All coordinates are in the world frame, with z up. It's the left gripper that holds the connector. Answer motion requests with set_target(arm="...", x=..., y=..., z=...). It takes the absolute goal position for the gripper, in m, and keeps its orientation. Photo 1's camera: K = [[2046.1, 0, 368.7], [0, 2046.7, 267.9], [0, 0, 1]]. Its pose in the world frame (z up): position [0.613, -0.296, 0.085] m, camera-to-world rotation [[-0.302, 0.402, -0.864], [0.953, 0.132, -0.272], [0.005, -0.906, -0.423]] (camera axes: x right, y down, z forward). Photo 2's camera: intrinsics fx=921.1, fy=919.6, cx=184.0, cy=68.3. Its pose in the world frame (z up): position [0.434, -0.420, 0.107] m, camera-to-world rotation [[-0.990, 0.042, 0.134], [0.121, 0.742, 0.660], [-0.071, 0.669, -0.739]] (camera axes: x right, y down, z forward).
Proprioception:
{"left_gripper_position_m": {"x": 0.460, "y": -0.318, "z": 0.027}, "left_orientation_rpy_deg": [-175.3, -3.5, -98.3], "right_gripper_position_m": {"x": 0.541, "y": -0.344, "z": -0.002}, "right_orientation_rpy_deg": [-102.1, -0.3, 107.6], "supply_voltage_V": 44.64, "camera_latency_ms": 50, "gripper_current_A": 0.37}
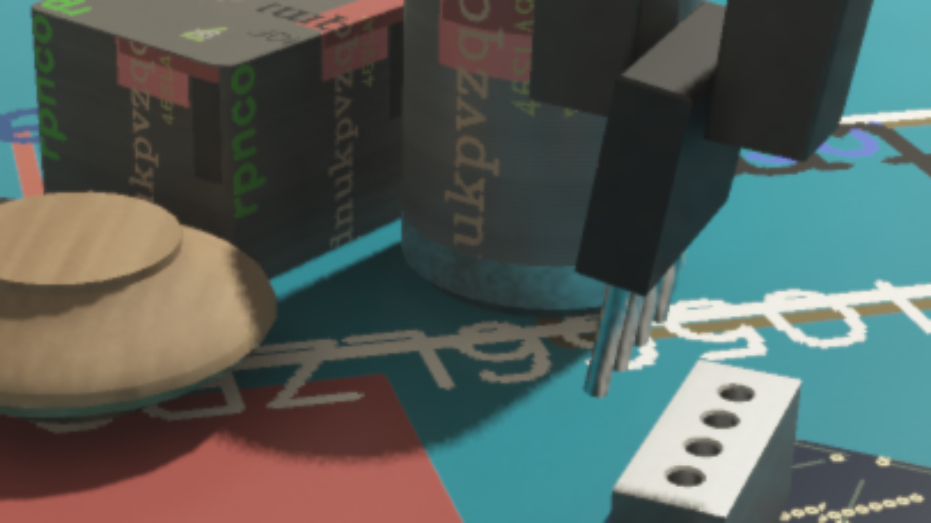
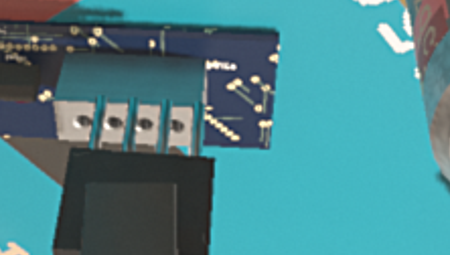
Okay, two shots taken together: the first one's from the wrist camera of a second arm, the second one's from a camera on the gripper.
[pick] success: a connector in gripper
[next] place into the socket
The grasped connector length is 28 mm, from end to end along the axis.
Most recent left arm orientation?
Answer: [-175.3, -3.5, -98.3]
